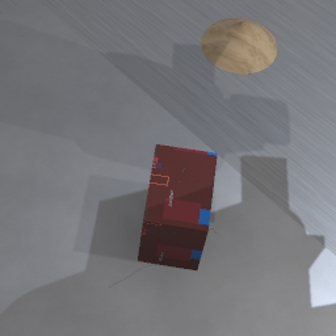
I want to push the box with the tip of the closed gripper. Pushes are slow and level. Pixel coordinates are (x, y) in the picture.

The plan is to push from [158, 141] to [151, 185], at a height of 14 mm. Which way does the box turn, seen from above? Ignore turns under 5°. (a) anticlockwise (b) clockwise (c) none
a
